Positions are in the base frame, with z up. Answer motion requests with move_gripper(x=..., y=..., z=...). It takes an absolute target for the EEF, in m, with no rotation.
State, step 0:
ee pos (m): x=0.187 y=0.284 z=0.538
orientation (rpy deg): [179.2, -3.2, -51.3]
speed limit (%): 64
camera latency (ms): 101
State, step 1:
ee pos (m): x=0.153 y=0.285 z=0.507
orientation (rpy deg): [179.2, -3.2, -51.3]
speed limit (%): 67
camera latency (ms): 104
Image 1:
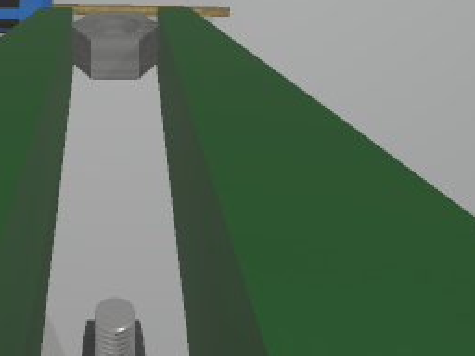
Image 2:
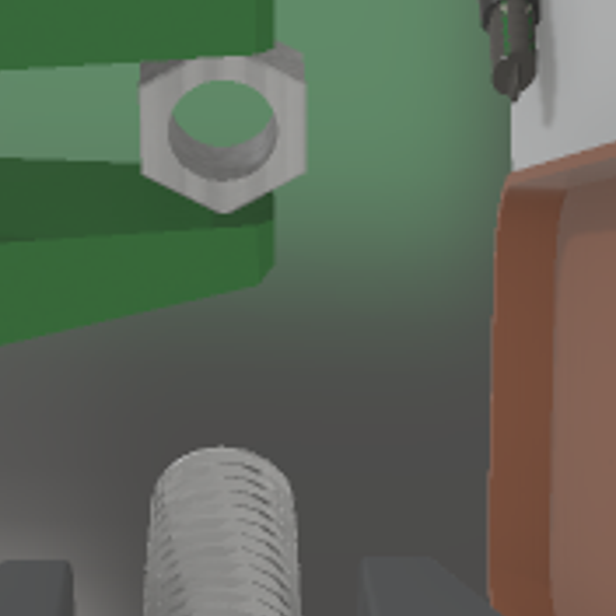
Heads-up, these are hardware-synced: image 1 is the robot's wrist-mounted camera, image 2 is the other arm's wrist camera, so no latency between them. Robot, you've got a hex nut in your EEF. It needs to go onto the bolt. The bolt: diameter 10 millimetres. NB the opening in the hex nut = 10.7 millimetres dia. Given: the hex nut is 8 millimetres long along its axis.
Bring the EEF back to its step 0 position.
move_gripper(x=0.187, y=0.284, z=0.538)
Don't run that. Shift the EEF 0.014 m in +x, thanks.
move_gripper(x=0.167, y=0.285, z=0.507)
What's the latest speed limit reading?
67%
